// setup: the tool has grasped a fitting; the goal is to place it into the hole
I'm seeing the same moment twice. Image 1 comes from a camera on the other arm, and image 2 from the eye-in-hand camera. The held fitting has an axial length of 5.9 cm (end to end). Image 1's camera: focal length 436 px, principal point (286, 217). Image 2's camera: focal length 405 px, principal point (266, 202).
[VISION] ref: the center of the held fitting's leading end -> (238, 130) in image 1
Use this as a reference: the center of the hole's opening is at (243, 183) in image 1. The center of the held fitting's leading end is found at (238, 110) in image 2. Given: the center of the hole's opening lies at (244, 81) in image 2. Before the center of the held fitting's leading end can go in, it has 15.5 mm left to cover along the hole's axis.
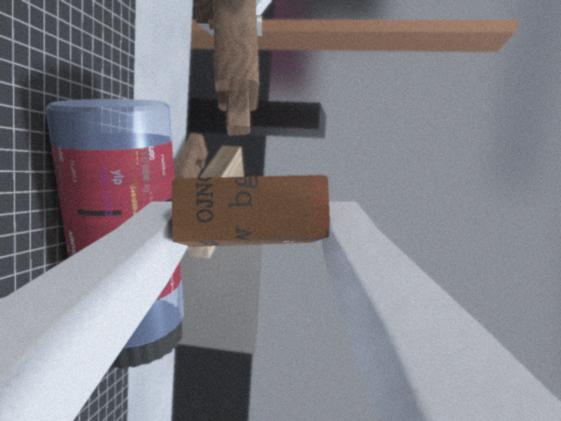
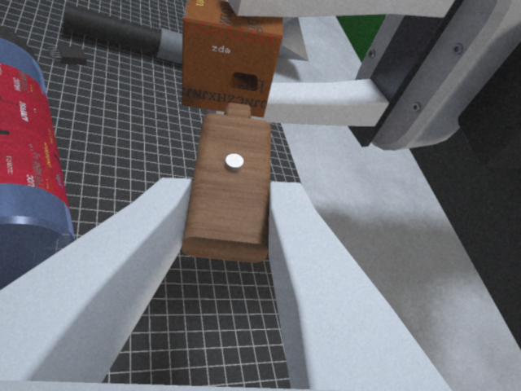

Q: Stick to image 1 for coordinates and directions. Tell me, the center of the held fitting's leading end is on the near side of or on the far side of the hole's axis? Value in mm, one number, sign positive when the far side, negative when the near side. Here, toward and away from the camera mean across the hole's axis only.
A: 1
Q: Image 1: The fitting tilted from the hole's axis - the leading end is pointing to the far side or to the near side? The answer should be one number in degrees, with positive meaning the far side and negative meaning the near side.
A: 0
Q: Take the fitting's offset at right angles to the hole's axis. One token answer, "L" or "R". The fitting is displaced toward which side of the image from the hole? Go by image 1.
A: L
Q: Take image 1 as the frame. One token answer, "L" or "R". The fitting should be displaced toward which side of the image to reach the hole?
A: R
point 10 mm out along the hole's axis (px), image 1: (242, 148)
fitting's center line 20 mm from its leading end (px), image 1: (236, 62)
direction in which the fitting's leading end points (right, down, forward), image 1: [0.04, 0.99, -0.10]
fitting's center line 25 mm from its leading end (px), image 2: (233, 161)
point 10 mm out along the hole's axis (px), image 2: (242, 98)
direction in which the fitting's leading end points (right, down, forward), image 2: [0.02, -0.81, 0.58]
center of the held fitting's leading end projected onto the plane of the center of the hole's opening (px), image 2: (240, 83)
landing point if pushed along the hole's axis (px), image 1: (240, 184)
